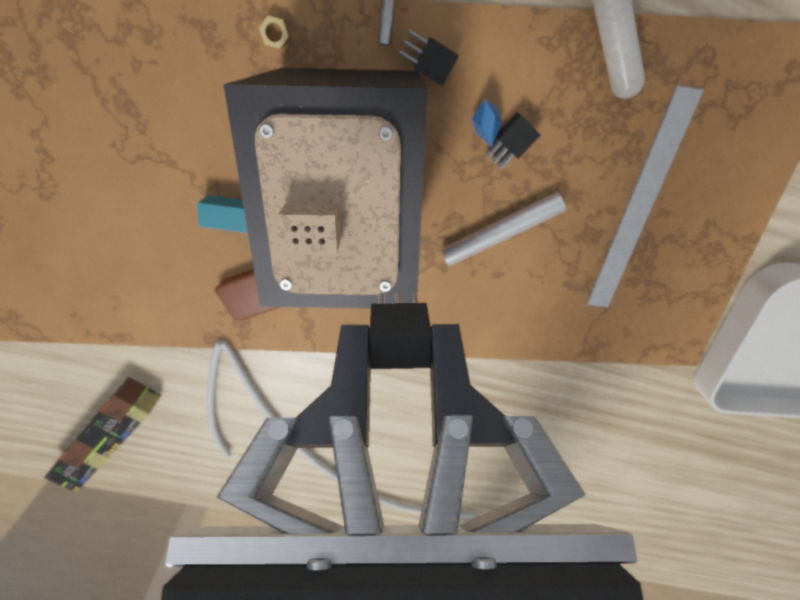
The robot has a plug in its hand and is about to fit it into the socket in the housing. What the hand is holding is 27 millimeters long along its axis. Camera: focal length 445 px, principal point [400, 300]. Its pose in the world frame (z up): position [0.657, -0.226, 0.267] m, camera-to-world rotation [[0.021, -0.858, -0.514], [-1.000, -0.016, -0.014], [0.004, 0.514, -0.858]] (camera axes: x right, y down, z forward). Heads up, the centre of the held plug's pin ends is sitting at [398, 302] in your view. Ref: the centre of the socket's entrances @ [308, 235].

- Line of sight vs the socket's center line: 25°
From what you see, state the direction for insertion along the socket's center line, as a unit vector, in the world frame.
[0.00, 0.00, -1.00]
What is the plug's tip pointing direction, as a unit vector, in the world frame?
[-0.04, 0.03, -1.00]
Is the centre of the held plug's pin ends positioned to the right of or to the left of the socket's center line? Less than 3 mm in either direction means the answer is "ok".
Right
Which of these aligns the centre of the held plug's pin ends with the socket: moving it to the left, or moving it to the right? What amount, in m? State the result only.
Left, 0.0350 m
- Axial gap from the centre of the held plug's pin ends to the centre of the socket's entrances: 0.0383 m
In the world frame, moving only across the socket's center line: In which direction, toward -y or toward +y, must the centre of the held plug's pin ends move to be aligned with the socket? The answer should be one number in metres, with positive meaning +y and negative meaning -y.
0.0345
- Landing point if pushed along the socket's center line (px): [398, 251]
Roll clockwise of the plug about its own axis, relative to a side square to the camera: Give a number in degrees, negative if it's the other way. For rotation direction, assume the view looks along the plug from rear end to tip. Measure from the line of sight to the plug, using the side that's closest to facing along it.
2
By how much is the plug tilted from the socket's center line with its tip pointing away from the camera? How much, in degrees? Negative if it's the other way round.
2
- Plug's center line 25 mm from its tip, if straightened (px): [398, 350]
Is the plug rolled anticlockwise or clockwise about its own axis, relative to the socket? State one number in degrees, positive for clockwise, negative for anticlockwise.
-1
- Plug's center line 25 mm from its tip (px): [400, 347]
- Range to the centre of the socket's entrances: 17.6 cm
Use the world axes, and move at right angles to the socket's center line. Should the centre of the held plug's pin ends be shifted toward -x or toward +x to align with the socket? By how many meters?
+x, 0.0061 m
